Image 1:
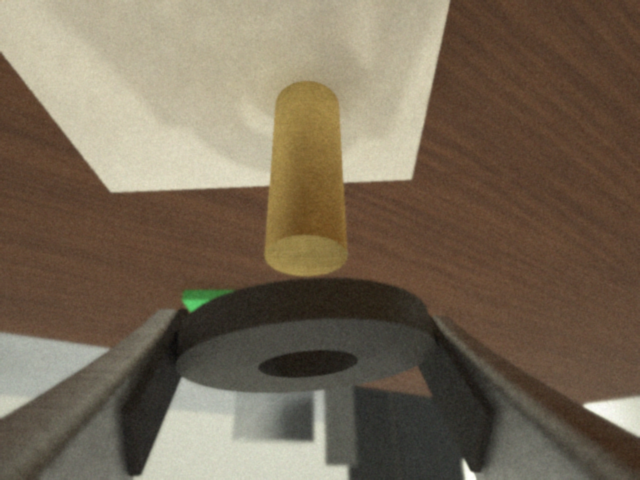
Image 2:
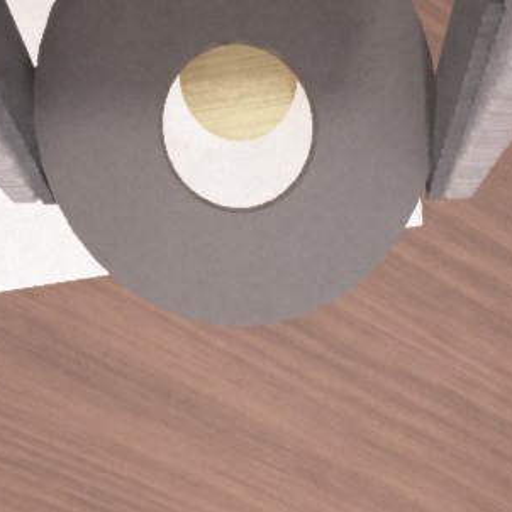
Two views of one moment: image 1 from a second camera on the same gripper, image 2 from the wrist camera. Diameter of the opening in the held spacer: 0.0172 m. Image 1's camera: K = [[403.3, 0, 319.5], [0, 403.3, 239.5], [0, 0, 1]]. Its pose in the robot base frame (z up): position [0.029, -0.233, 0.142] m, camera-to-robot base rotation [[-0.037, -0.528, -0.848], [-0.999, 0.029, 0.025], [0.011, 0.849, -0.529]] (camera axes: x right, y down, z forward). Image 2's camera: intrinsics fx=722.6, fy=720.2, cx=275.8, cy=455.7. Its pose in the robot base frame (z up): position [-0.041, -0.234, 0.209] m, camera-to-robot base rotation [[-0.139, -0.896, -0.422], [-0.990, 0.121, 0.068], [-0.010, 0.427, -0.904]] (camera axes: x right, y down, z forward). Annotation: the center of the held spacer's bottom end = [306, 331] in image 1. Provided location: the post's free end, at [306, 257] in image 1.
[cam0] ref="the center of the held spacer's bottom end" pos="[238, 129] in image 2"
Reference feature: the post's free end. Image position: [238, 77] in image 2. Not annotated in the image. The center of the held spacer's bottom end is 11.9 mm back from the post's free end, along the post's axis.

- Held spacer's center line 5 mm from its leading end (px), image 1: [308, 359]
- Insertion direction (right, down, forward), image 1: [-0.01, -0.85, 0.53]
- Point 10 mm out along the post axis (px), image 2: [233, 72]
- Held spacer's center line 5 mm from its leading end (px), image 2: [238, 130]
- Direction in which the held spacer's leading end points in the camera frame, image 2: [-0.06, -0.42, 0.90]
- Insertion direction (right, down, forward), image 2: [0.01, -0.43, 0.90]
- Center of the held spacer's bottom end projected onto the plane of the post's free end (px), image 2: [243, 128]
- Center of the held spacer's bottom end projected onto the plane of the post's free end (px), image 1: [306, 272]
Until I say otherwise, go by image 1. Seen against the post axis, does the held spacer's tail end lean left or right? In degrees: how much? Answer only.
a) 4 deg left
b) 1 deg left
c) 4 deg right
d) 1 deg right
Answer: c
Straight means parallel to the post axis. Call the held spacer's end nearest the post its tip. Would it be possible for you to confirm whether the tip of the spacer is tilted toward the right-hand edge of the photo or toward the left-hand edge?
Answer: It is tilted toward the left-hand edge.
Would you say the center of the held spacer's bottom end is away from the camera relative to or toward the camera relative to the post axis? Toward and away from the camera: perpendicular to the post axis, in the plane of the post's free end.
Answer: Away
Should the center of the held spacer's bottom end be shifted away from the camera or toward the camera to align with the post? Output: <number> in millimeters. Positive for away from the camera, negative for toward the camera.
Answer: -5.9
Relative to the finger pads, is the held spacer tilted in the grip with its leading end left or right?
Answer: Left
